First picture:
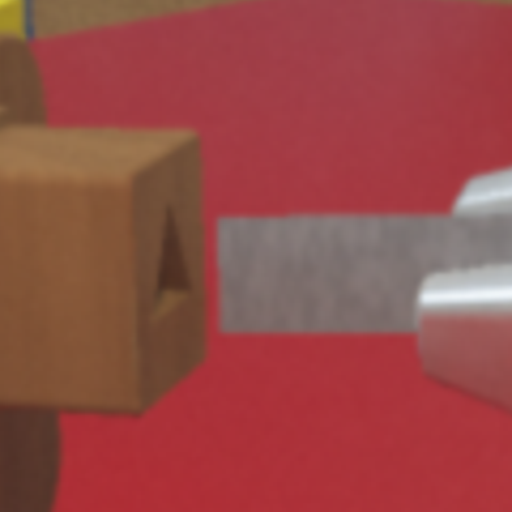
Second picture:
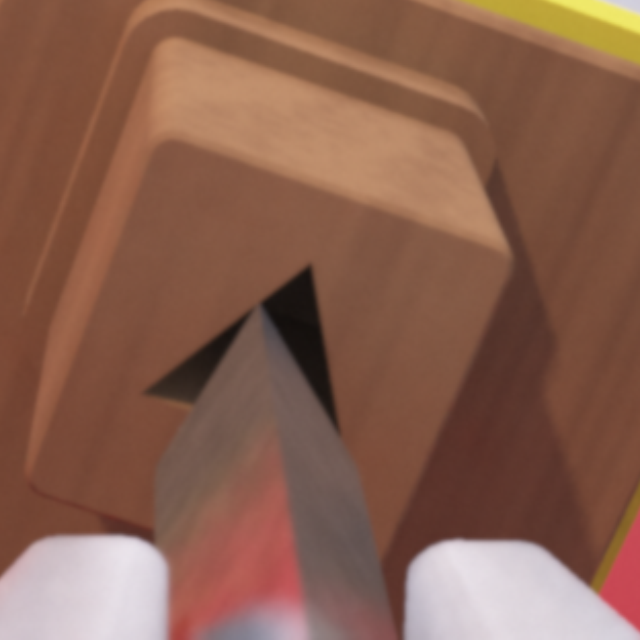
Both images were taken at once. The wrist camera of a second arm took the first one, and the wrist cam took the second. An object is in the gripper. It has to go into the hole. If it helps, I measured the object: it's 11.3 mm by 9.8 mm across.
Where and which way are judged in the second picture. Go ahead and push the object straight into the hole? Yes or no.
No. Tilt the object's tail end 3 deg farther from the camera, pivoting on its tip. Twist it 20 deg clockwise, as seen from its tail end. Shift the object 0.7 mm right and 0.7 mm farther from the camera. Then guide it straight in.

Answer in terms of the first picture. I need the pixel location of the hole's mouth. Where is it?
(171, 271)

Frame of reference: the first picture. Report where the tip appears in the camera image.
(228, 273)

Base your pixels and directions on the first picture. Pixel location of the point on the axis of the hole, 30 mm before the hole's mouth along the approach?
(464, 284)

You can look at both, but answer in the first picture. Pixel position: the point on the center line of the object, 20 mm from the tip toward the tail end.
(425, 272)

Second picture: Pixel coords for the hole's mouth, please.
(265, 373)

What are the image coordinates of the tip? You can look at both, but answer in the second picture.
(257, 412)

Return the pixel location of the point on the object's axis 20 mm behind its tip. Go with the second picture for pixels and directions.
(278, 591)

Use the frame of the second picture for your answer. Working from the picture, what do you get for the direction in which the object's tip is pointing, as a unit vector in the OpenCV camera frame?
[-0.02, -0.24, 0.97]

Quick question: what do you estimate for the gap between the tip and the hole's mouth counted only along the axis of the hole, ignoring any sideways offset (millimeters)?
6.3 mm

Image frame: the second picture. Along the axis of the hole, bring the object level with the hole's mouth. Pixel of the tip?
(253, 364)

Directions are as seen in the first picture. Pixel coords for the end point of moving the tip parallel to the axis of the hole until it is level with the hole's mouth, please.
(168, 270)

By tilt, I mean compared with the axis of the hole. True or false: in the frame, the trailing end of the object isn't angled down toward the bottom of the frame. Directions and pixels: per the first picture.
True

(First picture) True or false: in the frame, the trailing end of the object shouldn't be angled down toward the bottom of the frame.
False

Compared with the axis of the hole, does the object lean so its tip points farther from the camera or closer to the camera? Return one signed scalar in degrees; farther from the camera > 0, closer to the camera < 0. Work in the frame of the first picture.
1

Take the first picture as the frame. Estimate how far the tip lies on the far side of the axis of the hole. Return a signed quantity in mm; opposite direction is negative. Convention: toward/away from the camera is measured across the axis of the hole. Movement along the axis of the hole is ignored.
-0.9

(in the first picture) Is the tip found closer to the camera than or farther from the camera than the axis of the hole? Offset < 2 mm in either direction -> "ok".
ok
